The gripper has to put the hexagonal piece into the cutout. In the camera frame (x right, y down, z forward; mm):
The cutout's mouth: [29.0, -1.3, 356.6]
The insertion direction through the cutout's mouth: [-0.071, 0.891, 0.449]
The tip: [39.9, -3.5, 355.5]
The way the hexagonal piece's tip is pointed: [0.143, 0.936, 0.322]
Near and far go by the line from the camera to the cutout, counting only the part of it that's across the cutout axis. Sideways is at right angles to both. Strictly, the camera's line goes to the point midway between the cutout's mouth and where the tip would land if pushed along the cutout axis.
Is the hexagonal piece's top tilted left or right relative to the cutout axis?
left

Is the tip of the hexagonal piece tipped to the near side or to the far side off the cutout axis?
near side

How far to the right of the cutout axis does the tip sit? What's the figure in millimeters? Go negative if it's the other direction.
10.6
